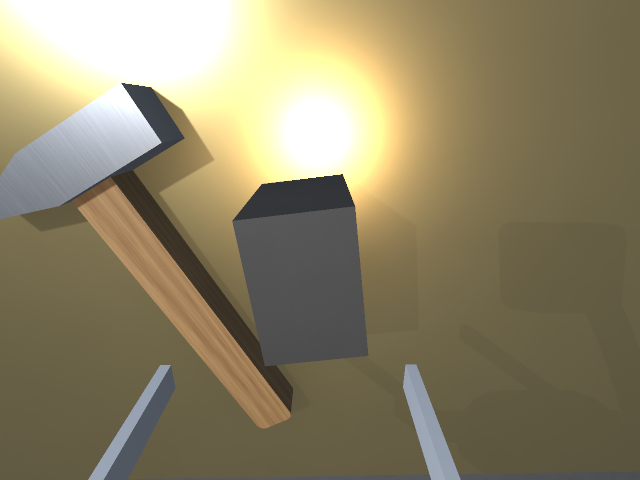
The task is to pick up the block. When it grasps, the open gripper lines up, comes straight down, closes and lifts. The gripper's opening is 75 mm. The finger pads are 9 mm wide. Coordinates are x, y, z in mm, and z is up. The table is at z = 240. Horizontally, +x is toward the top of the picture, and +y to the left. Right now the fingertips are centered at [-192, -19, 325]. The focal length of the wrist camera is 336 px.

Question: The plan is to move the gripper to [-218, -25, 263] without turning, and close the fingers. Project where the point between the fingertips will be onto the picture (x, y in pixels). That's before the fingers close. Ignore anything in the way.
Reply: [312, 328]

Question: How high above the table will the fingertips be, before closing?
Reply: 23 mm

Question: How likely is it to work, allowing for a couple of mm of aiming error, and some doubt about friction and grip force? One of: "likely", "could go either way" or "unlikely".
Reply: unlikely

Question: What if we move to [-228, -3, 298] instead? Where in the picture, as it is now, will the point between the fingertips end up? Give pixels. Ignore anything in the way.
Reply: [260, 393]

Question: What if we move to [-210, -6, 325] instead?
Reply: [254, 415]

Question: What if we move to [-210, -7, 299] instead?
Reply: [266, 362]

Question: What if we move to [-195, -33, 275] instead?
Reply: [326, 301]

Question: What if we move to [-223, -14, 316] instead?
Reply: [280, 421]

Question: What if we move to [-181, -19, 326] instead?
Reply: [288, 348]

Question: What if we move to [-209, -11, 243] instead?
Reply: [288, 293]
